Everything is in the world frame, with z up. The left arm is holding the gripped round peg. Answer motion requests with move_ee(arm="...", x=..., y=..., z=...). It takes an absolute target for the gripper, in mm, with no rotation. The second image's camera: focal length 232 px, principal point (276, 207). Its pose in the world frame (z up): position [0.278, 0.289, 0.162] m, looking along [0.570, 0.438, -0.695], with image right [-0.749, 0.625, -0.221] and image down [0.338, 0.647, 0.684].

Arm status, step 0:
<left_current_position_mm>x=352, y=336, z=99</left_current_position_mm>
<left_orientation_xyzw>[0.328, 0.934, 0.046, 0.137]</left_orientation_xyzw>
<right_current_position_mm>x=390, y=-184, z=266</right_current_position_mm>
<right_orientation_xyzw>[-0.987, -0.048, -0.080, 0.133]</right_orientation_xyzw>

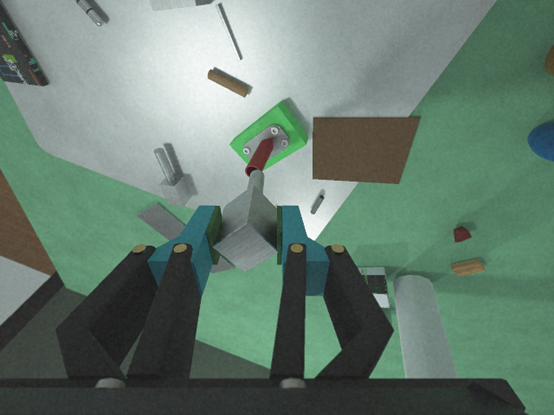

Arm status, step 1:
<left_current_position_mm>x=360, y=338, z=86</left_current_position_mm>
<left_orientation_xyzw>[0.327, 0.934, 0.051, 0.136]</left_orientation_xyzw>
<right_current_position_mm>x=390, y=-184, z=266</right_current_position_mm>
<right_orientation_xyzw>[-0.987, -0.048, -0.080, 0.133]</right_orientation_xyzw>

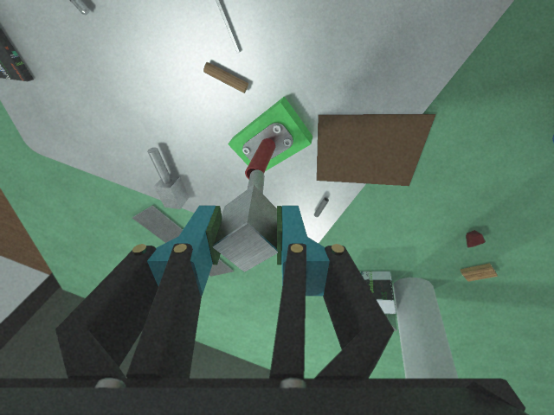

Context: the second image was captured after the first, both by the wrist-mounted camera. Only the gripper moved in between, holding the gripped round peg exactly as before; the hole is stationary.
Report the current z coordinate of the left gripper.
86
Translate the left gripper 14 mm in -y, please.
move_ee(arm="left", x=360, y=324, z=86)
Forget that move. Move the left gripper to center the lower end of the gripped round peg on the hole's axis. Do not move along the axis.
move_ee(arm="left", x=364, y=337, z=86)
